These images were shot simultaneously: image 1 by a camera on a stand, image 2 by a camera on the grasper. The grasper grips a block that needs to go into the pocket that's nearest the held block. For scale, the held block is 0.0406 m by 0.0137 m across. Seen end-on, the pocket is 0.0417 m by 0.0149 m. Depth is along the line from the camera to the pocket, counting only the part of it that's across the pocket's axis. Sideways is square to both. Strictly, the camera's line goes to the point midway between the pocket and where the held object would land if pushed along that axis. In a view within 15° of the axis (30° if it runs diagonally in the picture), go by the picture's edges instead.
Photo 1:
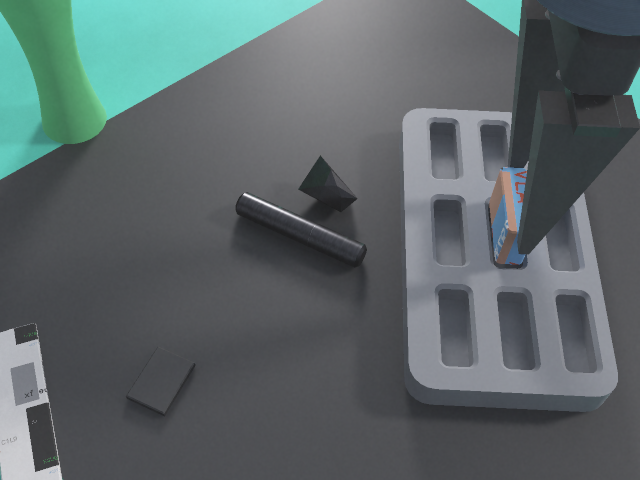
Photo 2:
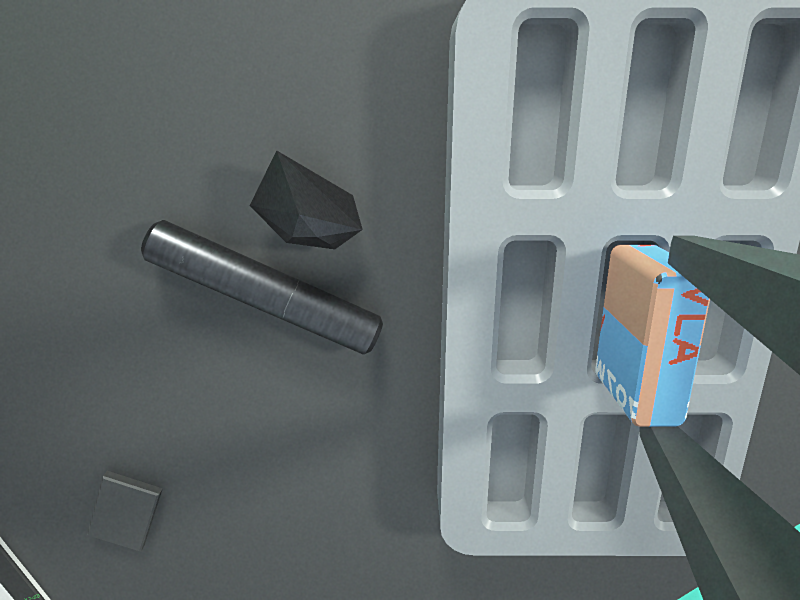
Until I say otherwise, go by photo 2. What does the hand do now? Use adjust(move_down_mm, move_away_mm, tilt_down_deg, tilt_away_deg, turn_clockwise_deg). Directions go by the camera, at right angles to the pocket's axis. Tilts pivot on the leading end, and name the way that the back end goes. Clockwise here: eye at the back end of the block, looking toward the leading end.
adjust(-0.2, 0.3, 0, 0, 0)
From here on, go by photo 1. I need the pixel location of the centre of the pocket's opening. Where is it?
[505, 232]
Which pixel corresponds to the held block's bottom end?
[505, 231]
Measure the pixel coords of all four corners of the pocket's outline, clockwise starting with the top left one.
[488, 199], [516, 200], [524, 266], [494, 265]
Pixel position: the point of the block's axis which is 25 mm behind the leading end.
[516, 202]
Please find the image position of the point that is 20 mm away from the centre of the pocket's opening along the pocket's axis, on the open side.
[514, 208]
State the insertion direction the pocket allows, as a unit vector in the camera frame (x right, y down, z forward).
[-0.03, 0.57, 0.82]
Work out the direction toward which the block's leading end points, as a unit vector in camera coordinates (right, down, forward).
[-0.03, 0.57, 0.82]
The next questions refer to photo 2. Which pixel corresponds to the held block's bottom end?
[625, 313]
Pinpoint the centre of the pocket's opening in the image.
[626, 313]
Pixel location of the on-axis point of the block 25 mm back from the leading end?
[666, 349]
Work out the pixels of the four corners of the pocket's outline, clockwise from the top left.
[610, 242], [664, 242], [641, 377], [592, 377]
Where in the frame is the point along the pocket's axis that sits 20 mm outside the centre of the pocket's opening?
[657, 341]
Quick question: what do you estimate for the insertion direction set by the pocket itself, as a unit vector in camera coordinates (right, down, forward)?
[0.00, -0.33, 0.94]
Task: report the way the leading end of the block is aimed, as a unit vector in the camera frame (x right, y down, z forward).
[0.00, -0.33, 0.94]
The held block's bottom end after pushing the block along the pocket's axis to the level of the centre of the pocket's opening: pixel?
[625, 312]
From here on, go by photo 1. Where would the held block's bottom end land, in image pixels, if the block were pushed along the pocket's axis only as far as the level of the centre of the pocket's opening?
[504, 232]
